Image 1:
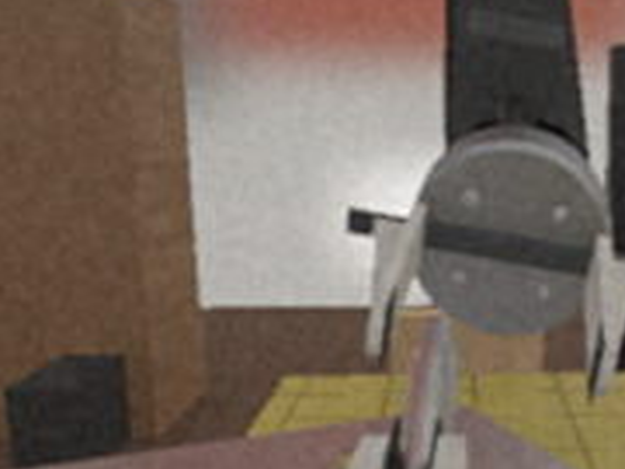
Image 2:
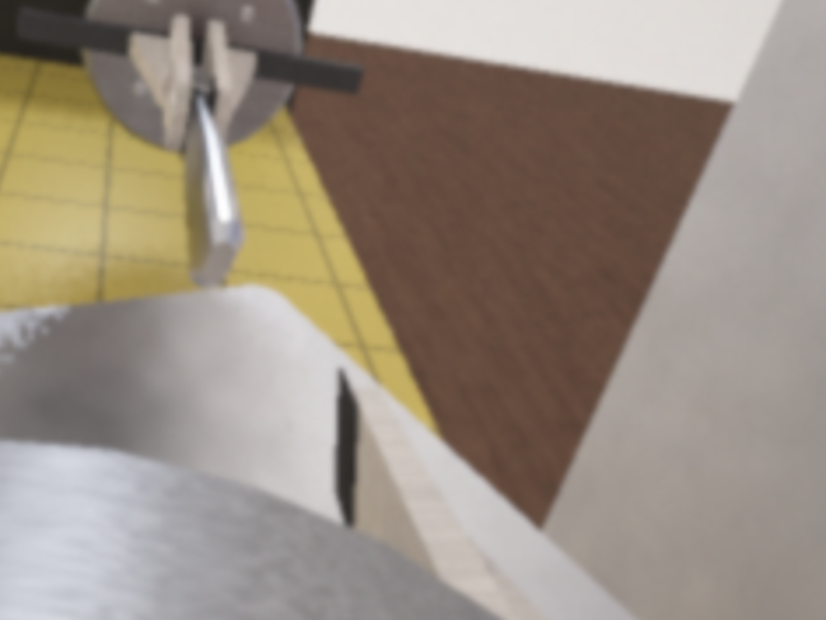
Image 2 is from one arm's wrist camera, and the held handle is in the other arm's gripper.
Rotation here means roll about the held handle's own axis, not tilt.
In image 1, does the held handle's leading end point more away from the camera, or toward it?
Away
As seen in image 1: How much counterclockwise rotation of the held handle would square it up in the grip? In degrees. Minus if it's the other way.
-14
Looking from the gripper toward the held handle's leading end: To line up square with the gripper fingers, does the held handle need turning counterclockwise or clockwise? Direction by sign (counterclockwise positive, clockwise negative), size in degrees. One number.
-14
